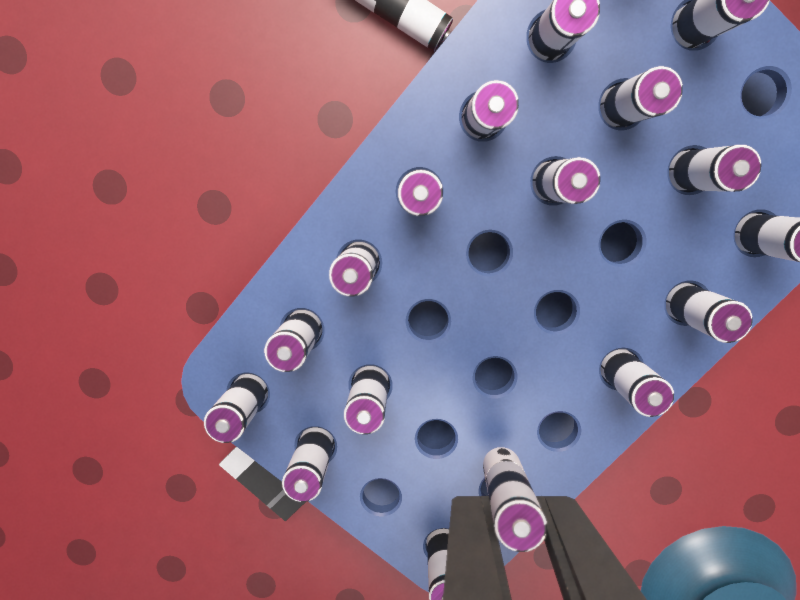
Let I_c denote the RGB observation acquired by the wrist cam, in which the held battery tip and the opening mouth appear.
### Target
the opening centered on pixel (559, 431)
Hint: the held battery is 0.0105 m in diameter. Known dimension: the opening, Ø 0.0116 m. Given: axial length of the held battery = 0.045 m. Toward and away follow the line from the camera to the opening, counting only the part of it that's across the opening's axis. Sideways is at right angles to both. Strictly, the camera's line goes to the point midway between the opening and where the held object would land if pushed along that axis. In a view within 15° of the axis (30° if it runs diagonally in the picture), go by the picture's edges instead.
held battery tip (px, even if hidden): (501,465)
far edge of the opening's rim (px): (566,447)
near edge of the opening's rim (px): (552,415)
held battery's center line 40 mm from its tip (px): (518,519)
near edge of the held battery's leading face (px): (494,449)
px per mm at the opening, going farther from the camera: 3.1
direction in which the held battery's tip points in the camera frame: [0.09, 0.02, 1.00]
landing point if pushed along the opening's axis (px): (496,448)
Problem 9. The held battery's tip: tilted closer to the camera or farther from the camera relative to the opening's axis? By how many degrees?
farther, 13 degrees
